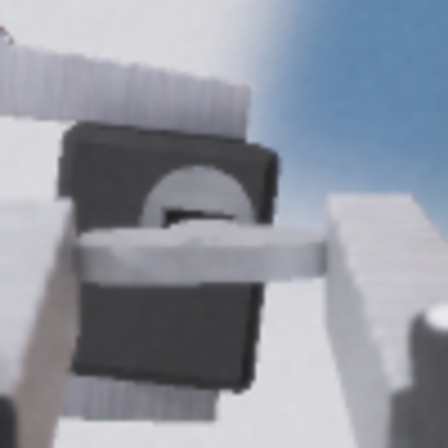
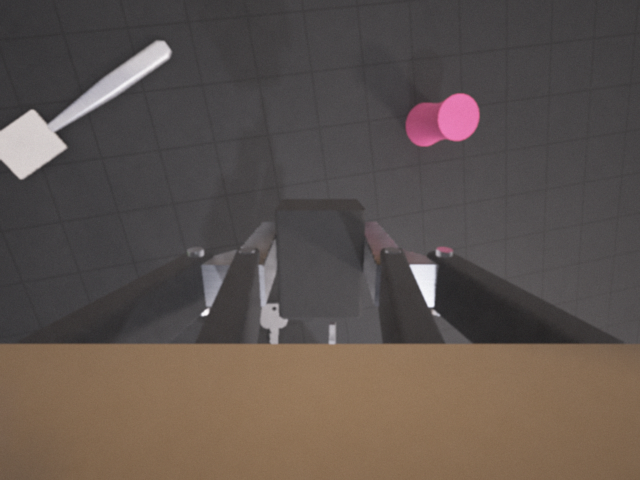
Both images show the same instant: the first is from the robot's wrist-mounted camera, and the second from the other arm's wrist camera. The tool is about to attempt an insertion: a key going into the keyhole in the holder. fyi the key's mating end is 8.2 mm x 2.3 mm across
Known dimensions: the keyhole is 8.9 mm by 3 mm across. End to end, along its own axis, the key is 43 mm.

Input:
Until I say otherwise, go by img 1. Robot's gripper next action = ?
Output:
Twist the key 8° clockwise, as seen from its rear end. Then guide it straight in.
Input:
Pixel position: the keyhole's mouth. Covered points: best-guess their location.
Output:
(198, 223)
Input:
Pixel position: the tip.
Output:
(200, 229)
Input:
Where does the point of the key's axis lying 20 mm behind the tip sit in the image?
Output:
(200, 243)
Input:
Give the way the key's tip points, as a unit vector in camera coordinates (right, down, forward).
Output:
[-0.02, -0.10, 0.99]
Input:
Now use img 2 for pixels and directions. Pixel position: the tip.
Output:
(332, 323)
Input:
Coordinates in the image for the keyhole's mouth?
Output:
(332, 300)
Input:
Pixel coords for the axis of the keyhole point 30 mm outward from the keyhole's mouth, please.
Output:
(332, 360)
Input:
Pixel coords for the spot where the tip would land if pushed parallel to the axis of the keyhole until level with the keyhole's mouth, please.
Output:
(332, 300)
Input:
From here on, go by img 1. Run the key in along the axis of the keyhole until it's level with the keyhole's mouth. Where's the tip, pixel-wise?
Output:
(200, 223)
